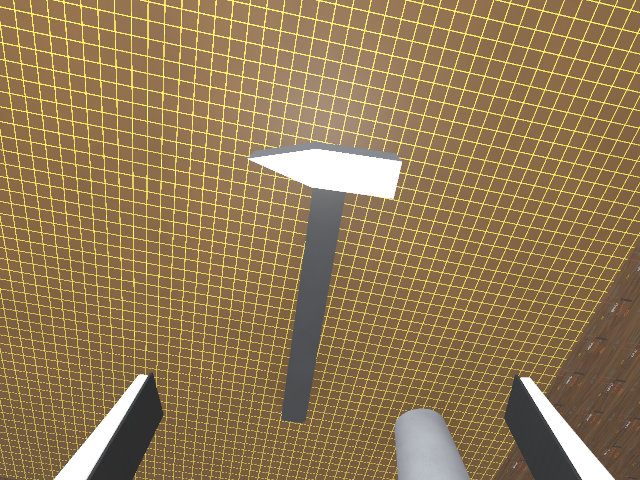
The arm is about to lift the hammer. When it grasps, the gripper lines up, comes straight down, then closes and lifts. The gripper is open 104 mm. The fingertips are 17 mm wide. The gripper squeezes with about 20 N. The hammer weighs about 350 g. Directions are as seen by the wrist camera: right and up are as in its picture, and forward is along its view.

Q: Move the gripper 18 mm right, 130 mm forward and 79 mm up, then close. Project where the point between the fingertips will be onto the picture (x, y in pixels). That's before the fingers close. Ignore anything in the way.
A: (352, 188)

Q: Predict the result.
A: It's held firmly, and lifts cleanly.

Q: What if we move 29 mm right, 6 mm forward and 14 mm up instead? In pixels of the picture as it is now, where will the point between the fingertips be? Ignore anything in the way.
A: (422, 342)

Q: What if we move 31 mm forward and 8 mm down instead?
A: (329, 382)

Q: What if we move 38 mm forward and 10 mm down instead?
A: (328, 381)

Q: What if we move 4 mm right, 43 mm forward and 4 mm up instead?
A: (339, 343)

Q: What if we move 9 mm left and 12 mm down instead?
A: (300, 435)

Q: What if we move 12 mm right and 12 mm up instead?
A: (370, 355)

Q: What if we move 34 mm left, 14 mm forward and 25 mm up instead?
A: (228, 304)
